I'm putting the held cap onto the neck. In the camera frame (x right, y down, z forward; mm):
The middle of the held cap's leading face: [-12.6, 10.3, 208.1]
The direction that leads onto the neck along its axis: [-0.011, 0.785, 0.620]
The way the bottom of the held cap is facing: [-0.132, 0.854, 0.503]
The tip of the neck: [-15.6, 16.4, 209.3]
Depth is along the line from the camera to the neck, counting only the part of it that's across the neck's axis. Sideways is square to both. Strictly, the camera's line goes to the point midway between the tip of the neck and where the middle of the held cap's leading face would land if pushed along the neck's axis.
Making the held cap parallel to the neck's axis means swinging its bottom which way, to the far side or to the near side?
Far side
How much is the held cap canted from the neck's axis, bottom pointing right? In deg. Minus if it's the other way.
-8
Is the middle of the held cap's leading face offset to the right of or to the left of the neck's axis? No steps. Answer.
Right
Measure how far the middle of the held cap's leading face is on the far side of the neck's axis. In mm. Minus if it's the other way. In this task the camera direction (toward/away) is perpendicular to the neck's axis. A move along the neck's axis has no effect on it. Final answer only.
2.5
